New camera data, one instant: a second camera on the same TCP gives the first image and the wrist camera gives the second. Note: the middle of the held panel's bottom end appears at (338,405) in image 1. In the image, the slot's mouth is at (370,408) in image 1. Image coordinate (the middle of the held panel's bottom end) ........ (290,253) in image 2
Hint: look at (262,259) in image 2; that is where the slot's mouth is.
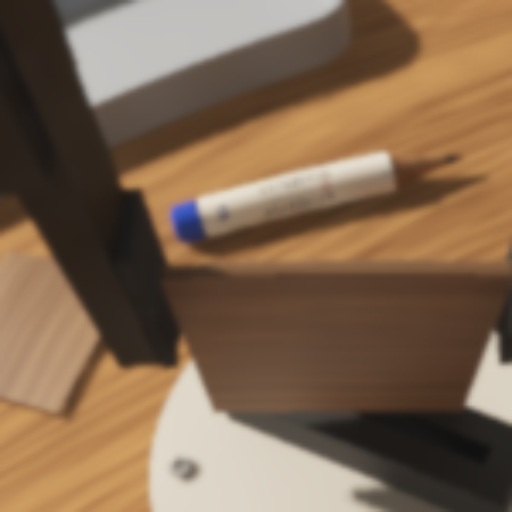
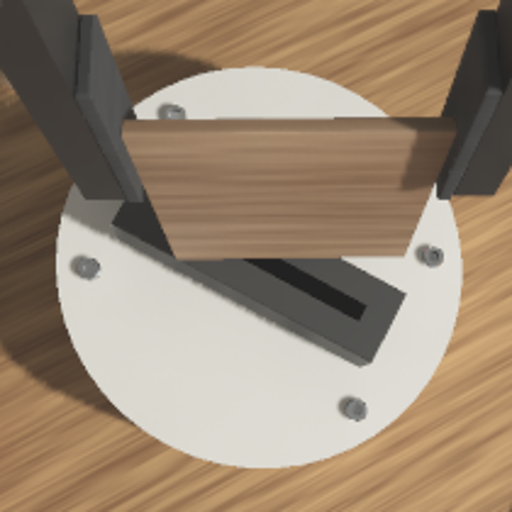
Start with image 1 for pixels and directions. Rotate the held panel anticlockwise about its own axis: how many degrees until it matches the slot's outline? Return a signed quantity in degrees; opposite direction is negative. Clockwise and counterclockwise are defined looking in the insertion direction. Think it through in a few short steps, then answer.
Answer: Across its lower end, its midline runs from (214,408) to (463,405)
Matched to the slot, that would run from (230,356) to (452,460)
So it's rolled about 28° anticlockwise
Answer: -28
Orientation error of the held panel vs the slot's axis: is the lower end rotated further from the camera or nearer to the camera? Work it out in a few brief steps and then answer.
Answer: Lower end at (338,405)
50 mm back along its center line: (337,275)
If it were straight, that would be at (296,240)
The difference has a component of 39.2 px nearer to the camera
At about 5.14 px/mm, that's 39.2 / 5.14 = 7.6 mm
Its top leans asin(7.6 / 50) = 9° that way, so its lower end points further from the camera
Answer: Further
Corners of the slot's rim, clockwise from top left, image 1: (266,359), (492,447), (483,464), (256,374)
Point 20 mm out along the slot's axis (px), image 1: (360,354)
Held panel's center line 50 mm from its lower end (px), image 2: (289,133)
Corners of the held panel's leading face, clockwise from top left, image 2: (176,248), (403,246), (404,257), (176,259)
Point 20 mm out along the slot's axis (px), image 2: (269,236)
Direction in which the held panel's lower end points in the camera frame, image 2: [0.00, 0.21, 0.98]
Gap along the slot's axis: 3.2 mm
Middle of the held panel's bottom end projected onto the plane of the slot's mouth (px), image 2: (288,256)
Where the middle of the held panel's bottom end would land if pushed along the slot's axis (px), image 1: (340,413)
